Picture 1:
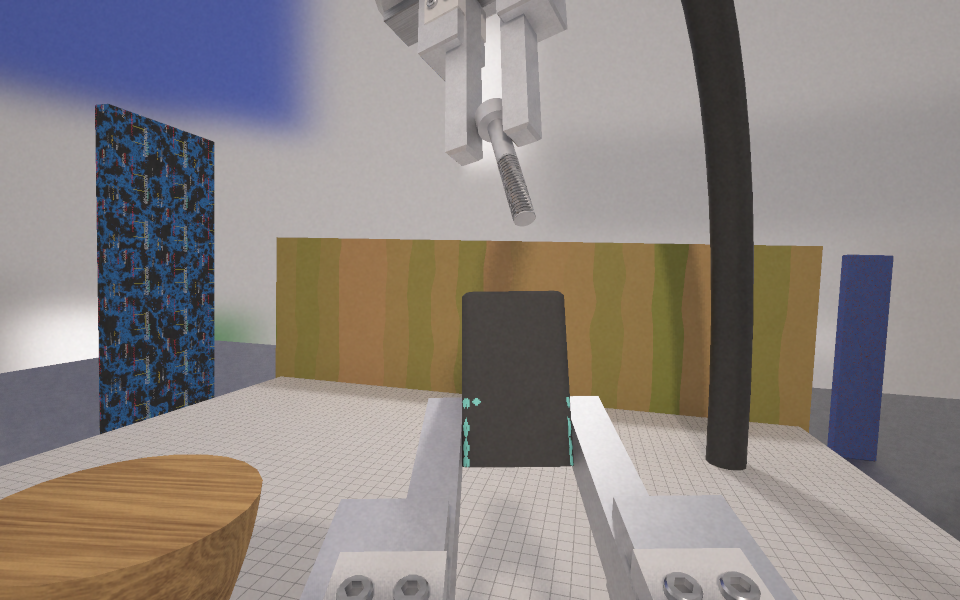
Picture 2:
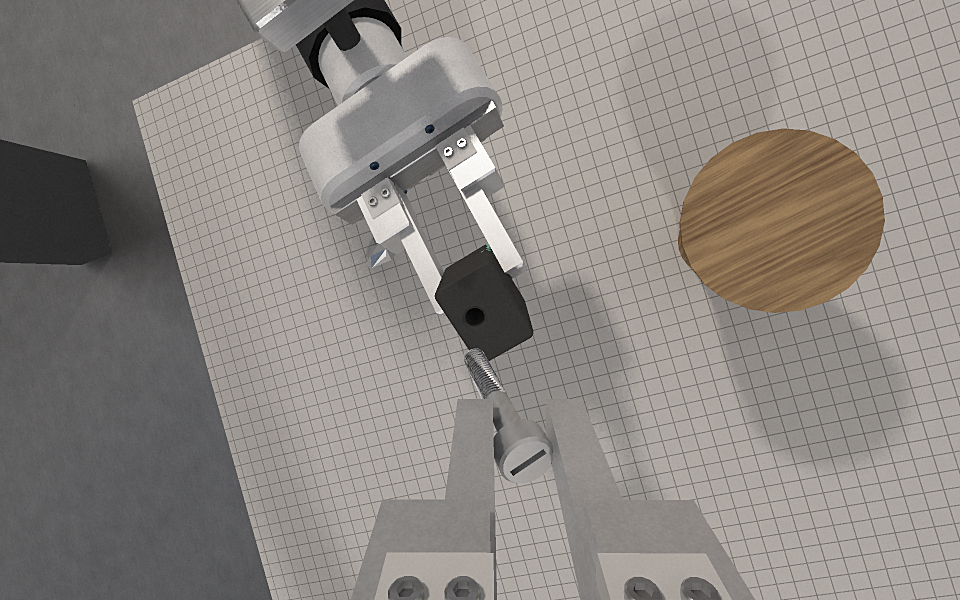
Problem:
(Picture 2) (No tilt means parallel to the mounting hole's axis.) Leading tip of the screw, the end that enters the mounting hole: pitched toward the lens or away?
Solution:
Toward the lens

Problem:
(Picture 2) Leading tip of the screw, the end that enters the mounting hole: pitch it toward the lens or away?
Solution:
Away

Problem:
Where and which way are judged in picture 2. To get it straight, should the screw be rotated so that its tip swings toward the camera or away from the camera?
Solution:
Away from the camera

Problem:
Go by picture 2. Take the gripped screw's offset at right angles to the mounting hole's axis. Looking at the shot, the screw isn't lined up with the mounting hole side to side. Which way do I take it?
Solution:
Left

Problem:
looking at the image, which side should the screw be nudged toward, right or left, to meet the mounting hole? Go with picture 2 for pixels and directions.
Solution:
left

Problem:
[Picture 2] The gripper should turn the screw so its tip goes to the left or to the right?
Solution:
So the tip goes to the right.

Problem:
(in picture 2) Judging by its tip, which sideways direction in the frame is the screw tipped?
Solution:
Left

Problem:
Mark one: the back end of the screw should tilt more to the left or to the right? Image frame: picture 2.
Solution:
left

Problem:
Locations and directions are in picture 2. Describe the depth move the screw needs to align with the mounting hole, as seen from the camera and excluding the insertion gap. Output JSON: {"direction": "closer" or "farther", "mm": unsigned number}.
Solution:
{"direction": "closer", "mm": 4.6}

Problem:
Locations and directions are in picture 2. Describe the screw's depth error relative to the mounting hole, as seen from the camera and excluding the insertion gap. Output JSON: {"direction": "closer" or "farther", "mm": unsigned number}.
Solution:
{"direction": "farther", "mm": 4.6}
